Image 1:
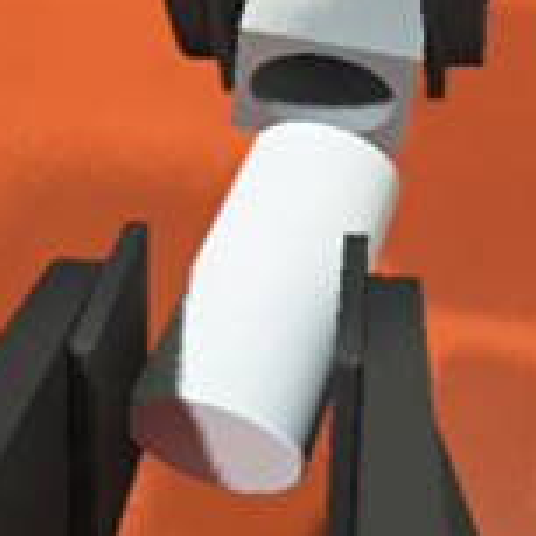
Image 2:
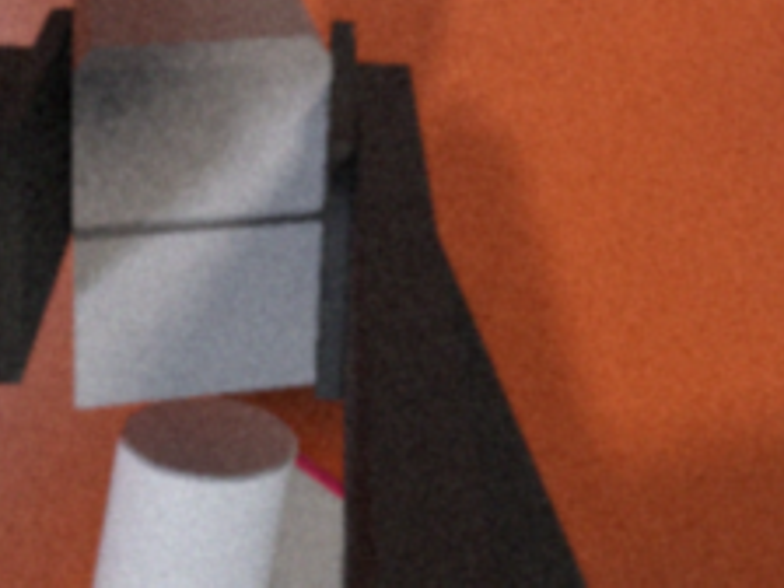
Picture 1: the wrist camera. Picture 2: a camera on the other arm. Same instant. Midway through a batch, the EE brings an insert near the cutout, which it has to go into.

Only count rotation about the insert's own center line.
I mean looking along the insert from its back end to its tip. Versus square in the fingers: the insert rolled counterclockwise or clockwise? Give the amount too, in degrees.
clockwise, 6°

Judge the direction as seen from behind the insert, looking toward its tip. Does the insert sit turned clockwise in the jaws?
yes

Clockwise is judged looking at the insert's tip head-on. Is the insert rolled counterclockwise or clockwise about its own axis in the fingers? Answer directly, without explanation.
counterclockwise
